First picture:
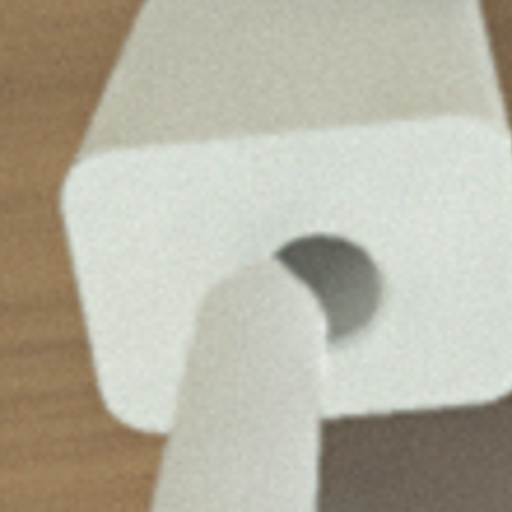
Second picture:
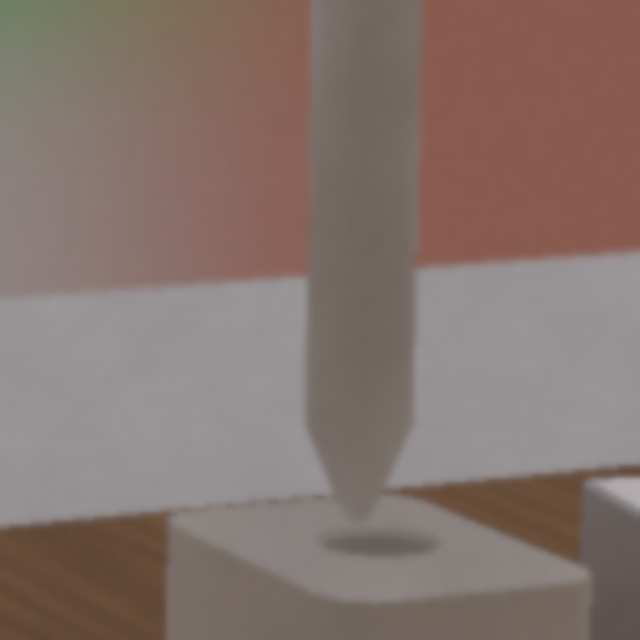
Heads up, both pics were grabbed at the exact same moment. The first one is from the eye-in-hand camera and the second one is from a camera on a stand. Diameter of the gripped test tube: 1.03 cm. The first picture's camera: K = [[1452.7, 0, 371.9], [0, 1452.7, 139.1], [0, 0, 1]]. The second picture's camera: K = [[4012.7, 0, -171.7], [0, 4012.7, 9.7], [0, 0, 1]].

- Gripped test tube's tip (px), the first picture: [267, 270]
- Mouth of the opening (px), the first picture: [320, 292]
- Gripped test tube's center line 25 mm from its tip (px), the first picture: [243, 443]
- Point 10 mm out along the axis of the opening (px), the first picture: [317, 353]
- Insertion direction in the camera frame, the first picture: [-0.01, -0.40, 0.92]
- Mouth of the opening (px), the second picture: [377, 541]
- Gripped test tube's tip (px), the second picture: [356, 518]
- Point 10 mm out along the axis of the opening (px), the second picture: [379, 439]
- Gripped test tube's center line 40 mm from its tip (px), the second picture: [365, 103]
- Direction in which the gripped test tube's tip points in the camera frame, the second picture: [-0.01, 0.99, 0.11]
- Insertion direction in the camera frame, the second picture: [0.00, 0.99, 0.11]
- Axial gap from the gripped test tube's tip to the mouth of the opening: 3.4 mm
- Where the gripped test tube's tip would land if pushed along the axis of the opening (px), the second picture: [355, 554]
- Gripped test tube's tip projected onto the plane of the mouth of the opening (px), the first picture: [269, 251]
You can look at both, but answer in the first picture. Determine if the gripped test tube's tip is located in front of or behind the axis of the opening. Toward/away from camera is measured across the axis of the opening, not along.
In front
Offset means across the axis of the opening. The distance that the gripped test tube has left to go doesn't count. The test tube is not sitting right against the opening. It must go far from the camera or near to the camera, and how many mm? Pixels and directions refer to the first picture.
Far from the camera, by 3.7 mm.
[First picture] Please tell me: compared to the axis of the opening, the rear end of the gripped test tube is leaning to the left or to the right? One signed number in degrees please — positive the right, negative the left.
0
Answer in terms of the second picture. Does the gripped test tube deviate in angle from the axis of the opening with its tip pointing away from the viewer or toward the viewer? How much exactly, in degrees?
0 degrees
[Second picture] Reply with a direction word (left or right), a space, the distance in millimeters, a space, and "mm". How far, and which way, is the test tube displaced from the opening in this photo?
left 2.0 mm
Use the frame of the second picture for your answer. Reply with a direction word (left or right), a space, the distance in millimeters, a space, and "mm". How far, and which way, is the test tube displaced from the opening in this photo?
left 2.0 mm
